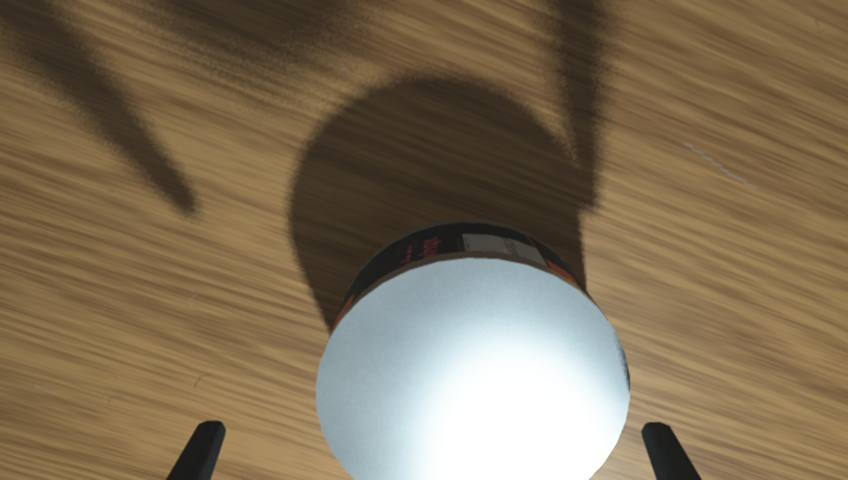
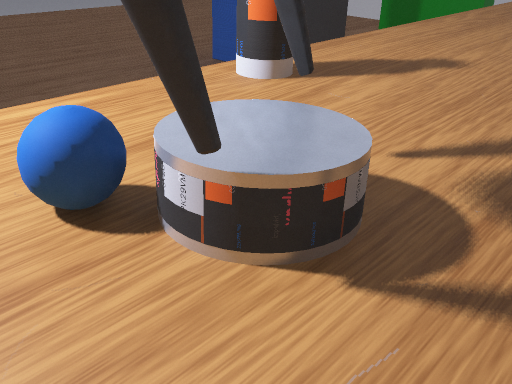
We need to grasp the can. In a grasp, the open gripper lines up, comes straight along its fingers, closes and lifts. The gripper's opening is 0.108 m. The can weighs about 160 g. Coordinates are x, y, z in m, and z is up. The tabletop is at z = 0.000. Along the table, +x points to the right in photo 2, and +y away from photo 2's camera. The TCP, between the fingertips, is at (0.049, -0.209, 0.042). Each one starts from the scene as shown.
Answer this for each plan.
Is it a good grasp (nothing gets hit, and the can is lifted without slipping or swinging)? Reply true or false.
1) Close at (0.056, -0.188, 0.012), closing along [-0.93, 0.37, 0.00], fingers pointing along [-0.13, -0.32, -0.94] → false
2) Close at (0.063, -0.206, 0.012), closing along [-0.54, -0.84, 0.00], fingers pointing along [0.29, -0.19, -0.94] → false
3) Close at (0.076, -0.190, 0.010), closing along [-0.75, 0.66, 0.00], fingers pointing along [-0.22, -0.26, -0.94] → false
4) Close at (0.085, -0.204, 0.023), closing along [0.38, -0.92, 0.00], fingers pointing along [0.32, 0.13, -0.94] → false
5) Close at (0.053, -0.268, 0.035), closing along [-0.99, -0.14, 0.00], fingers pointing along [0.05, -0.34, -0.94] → false
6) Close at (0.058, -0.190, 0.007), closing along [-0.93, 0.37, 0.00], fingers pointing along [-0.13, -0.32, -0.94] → false
